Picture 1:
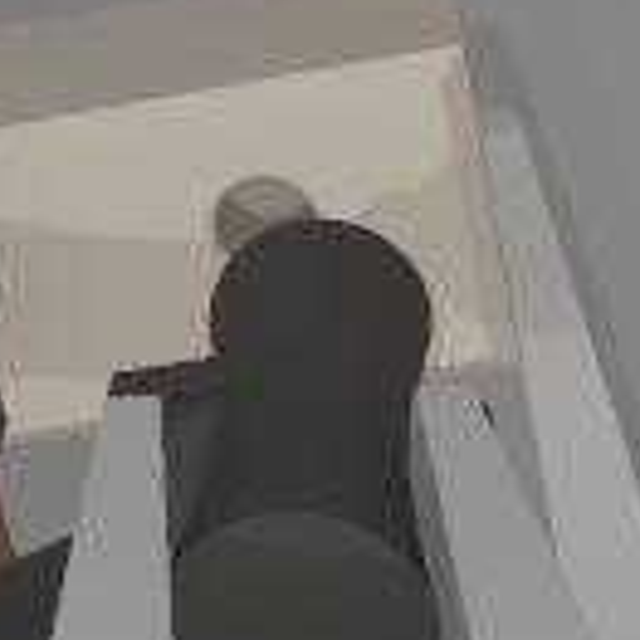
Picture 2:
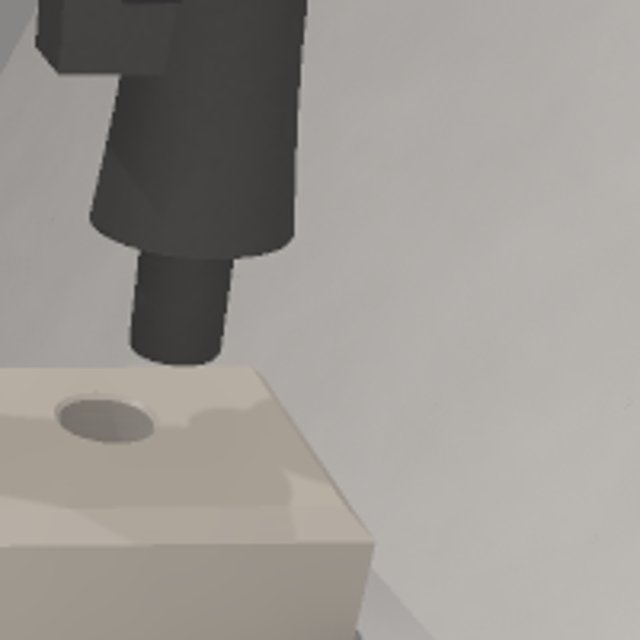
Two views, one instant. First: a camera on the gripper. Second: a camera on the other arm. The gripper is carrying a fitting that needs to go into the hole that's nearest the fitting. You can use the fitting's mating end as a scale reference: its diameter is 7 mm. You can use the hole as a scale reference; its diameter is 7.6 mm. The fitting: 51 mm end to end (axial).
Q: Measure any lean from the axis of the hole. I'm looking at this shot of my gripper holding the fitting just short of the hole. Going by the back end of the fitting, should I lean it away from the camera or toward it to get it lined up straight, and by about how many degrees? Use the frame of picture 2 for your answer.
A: Toward the camera, 2.5°
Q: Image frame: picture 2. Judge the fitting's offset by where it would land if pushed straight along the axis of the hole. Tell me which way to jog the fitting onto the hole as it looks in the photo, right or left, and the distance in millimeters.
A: Left, 4.4 millimeters
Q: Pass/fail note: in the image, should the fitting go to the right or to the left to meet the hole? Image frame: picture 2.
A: To the left
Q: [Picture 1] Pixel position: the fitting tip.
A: (324, 263)
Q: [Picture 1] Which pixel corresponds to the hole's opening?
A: (265, 227)
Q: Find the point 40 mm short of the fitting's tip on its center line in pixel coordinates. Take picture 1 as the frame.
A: (304, 534)
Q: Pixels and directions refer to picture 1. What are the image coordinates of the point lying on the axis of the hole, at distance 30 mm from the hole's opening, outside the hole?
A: (245, 422)
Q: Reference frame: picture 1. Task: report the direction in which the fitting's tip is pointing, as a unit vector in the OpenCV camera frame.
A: [0.11, -0.37, 0.92]
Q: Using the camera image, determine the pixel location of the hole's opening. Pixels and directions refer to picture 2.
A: (106, 417)
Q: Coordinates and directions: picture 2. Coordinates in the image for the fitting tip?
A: (174, 348)
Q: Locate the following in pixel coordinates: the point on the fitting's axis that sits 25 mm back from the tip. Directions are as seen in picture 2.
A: (214, 31)
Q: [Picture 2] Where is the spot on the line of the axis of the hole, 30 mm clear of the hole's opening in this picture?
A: (152, 54)
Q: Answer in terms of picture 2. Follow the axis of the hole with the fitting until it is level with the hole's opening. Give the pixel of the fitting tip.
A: (163, 421)
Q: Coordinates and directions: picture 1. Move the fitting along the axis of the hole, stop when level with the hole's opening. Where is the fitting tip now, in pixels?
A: (326, 226)
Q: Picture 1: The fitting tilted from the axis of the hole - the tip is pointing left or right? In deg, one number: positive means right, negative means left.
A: 0.7
